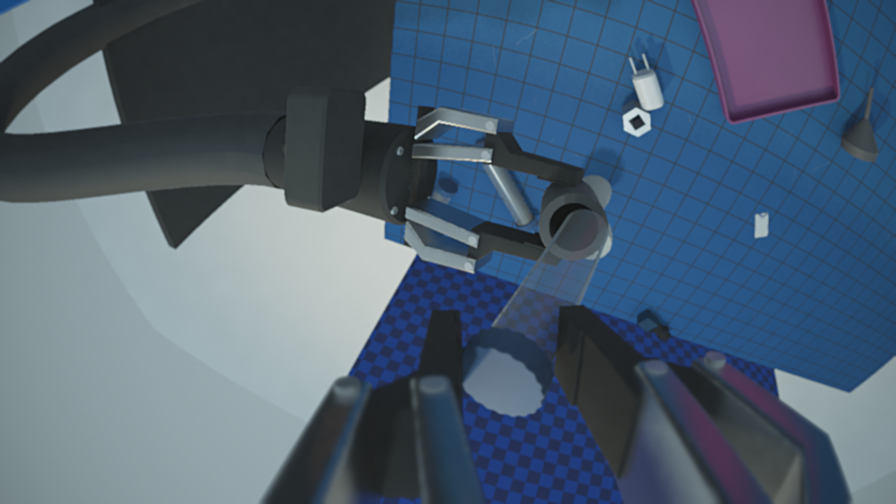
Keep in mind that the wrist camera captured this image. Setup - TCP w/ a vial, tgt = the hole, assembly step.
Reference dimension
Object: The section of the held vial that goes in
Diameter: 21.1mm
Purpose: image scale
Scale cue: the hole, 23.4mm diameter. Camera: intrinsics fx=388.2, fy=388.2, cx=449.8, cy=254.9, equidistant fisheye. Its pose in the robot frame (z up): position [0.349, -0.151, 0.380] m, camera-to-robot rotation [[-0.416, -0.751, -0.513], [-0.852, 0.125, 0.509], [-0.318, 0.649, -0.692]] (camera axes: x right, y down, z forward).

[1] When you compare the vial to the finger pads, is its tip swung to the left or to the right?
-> Right

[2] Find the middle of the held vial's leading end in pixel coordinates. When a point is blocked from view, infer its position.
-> [586, 230]

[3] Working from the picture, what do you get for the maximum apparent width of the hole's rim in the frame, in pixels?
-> 50

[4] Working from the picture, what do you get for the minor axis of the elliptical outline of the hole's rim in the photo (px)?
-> 48

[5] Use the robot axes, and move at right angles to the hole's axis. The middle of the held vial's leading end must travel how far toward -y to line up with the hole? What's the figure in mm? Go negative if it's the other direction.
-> -5.2

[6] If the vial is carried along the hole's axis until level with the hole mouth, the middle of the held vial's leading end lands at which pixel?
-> [585, 227]

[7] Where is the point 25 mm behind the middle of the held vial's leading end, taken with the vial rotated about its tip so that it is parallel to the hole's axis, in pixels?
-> [591, 249]

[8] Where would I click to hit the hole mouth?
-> [573, 227]

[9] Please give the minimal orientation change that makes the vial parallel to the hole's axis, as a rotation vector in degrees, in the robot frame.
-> [19, 5, -5]

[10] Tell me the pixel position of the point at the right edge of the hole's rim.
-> [598, 221]

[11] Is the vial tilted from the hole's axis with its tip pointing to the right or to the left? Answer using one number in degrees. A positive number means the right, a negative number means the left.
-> 19.4

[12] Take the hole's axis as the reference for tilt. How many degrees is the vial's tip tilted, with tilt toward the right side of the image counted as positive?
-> 19.4°

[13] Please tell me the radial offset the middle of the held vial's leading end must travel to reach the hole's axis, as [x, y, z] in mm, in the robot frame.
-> [1.4, 5.2, 0.7]

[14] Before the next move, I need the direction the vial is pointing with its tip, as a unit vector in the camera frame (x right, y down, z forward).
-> [0.51, -0.48, 0.71]

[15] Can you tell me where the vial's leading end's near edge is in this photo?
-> [581, 210]

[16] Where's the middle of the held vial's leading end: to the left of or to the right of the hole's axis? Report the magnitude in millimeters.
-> 5.3 mm right

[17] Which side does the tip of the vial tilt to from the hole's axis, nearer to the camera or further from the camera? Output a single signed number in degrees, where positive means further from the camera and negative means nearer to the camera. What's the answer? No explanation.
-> -4.9

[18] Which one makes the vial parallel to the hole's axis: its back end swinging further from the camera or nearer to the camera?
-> Nearer

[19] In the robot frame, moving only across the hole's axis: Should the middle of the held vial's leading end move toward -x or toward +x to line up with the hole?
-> +x

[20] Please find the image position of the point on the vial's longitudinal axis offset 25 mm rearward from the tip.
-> [571, 257]

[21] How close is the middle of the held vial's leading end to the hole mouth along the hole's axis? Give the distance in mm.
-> 4.3 mm

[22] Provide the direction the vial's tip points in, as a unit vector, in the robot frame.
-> [-0.22, -0.13, -0.97]

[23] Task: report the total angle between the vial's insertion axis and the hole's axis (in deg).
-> 20.0
